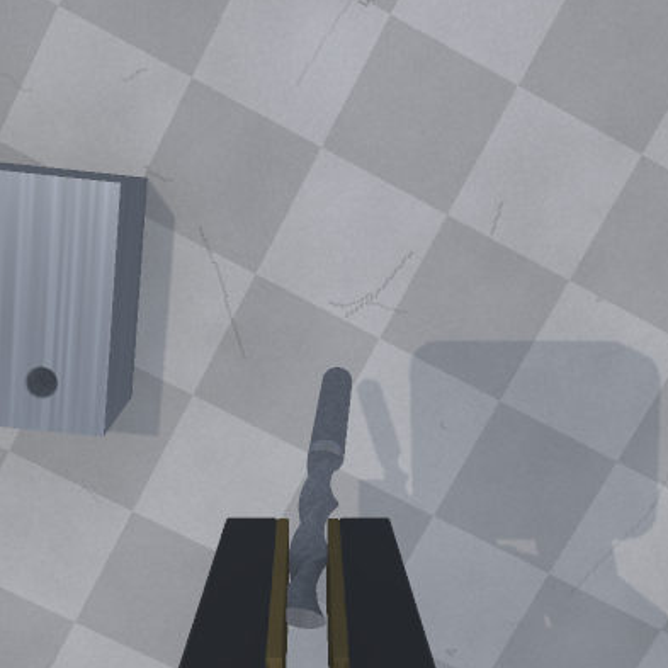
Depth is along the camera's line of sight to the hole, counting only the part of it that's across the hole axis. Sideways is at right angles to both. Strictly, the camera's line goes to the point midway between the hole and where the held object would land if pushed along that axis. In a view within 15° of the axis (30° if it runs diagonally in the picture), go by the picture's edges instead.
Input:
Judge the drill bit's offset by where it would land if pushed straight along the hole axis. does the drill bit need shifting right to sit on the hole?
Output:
no

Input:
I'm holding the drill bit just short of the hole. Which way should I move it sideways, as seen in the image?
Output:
Left.

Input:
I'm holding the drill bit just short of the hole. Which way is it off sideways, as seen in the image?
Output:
Right.

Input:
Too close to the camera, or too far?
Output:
Too close.

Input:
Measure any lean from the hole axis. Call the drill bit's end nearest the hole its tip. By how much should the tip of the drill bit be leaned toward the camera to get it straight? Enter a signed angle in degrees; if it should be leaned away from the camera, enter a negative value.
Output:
-7.8°
